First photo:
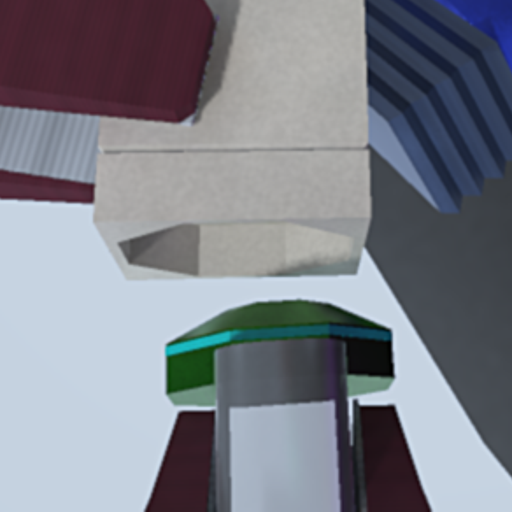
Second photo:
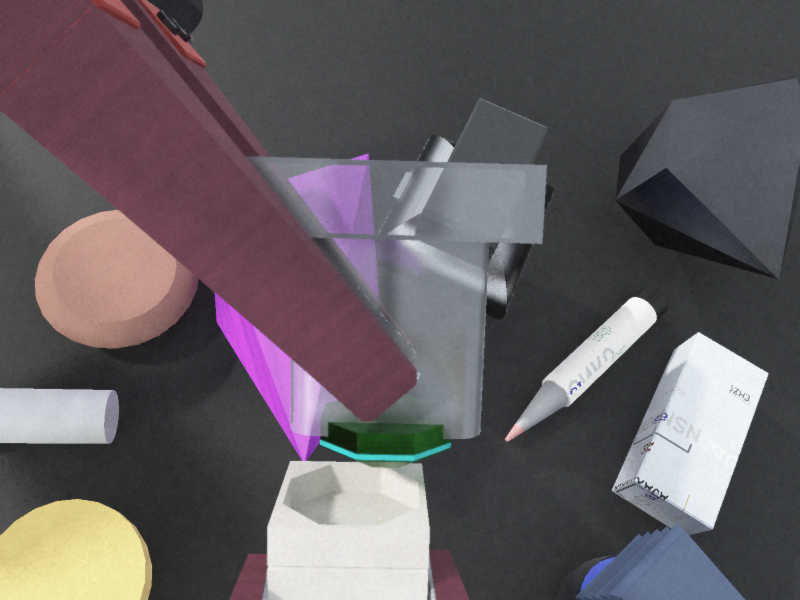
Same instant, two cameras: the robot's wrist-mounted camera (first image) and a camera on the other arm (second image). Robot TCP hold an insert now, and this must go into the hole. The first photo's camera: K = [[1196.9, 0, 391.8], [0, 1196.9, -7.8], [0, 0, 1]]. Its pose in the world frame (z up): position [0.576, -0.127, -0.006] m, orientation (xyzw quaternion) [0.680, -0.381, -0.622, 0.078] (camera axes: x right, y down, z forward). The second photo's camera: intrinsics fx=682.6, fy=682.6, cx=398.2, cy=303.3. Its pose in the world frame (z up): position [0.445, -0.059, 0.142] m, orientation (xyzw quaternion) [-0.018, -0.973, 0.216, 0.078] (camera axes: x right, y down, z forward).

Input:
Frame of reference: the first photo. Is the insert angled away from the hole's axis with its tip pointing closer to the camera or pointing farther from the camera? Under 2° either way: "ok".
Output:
ok

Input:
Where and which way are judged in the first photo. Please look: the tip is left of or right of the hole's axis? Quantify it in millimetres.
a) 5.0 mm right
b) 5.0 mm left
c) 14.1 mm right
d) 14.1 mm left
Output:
a

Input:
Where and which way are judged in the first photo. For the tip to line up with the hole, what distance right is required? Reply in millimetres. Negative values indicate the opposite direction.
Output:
-5.0

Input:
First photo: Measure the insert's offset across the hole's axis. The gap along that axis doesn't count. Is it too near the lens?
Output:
No

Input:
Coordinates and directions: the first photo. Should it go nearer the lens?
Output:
Yes
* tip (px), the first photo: (278, 310)
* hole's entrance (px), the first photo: (238, 251)
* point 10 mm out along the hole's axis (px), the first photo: (237, 335)
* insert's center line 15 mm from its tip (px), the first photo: (283, 437)
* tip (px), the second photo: (384, 456)
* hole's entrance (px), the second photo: (352, 492)
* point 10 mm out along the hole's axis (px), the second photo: (353, 447)
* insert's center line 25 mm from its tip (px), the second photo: (387, 342)
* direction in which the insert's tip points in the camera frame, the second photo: [-0.03, 0.99, 0.15]
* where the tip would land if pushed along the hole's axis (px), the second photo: (384, 482)
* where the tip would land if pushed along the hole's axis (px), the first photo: (278, 262)

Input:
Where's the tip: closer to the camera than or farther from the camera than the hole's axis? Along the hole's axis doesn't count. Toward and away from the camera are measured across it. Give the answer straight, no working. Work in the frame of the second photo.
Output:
farther

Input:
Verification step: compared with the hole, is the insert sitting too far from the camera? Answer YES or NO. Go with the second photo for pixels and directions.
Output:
YES
